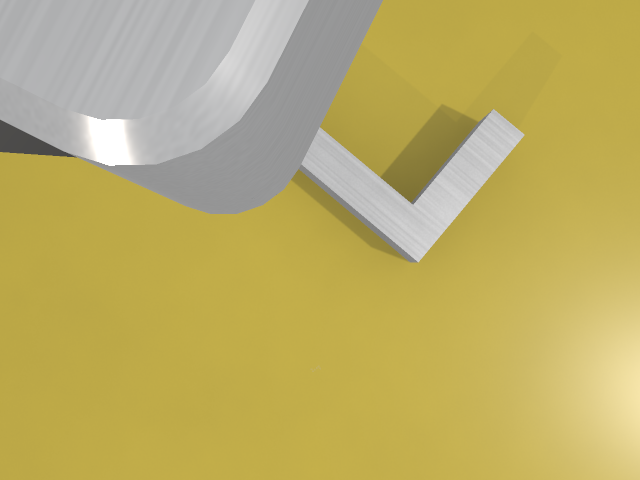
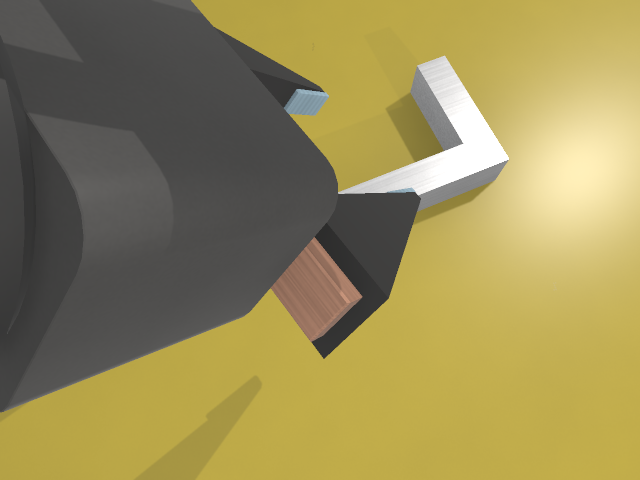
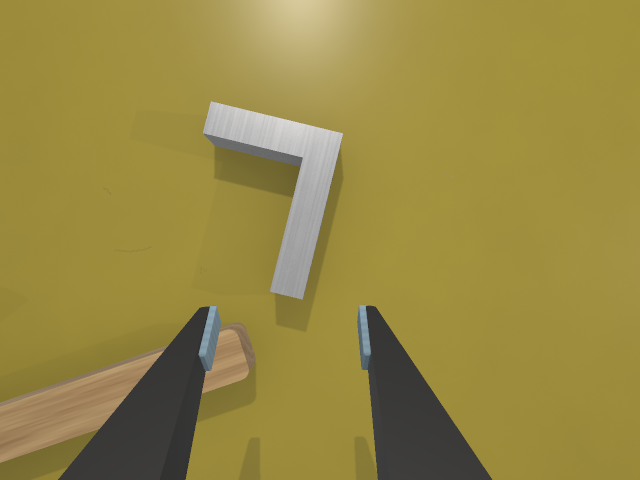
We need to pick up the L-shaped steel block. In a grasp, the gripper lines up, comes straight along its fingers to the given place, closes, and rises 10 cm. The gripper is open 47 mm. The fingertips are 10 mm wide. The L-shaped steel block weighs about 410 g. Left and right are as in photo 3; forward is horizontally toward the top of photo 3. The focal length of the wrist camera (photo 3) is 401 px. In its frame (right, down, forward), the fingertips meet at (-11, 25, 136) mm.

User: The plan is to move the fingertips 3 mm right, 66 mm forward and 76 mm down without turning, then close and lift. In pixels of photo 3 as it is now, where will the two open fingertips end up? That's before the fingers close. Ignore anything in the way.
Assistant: (260, 169) and (348, 168)

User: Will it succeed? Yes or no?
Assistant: Yes
